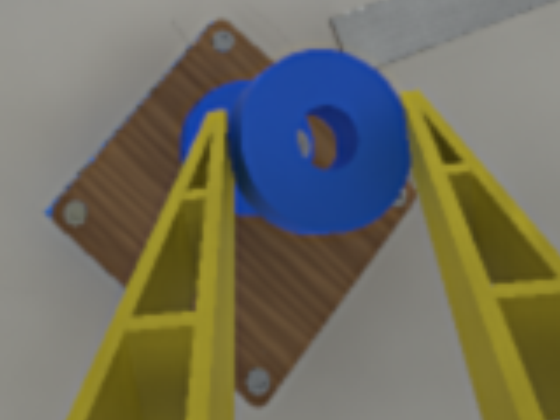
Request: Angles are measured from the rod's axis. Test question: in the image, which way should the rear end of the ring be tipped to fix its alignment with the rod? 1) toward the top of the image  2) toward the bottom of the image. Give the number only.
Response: 2
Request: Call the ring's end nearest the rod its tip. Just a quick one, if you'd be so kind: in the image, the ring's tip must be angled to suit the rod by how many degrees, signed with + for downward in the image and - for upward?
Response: -7°
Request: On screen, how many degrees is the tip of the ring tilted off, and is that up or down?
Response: 7°, down
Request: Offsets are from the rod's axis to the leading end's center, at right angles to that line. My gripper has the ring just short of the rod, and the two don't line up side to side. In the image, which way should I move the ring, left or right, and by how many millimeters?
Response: Left, 1.9 mm
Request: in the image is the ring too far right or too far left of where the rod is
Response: too far right
